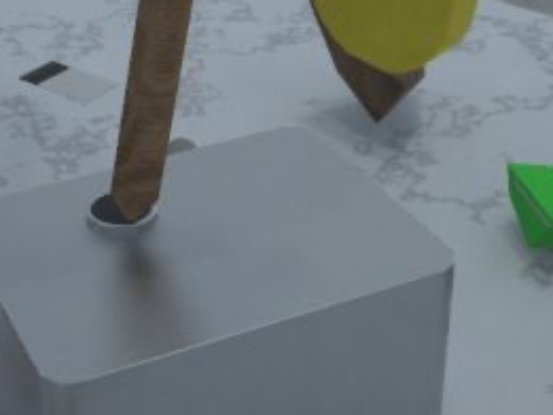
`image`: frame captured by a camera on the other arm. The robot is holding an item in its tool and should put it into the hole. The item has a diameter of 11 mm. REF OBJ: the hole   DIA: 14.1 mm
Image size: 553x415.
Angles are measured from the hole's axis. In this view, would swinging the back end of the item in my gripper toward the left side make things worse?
No

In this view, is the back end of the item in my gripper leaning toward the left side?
No

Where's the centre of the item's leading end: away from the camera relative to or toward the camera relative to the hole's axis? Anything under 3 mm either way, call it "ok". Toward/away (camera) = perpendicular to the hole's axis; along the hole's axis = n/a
Toward

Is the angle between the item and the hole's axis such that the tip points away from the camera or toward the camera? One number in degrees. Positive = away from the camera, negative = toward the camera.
5

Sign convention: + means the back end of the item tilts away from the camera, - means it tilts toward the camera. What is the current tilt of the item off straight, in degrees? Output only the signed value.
-5

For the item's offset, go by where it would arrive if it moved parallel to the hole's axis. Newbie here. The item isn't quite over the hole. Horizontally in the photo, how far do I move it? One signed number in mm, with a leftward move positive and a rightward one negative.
+2.2 mm

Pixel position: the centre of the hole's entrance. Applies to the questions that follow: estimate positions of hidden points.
(121, 207)

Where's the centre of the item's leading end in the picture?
(131, 216)

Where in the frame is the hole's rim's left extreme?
(90, 209)

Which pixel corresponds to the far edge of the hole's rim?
(120, 191)

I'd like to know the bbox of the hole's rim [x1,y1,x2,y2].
[90, 191, 151, 224]

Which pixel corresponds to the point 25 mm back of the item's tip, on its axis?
(145, 124)

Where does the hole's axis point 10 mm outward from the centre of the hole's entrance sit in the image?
(119, 170)

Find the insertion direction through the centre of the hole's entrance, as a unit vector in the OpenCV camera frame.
[0.03, 0.89, 0.46]

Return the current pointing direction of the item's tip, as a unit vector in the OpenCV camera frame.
[-0.15, 0.84, 0.52]

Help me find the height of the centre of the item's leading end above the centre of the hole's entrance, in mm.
0.9

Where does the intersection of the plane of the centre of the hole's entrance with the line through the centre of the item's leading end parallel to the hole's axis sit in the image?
(131, 220)

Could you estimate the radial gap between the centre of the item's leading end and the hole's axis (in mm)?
6.0
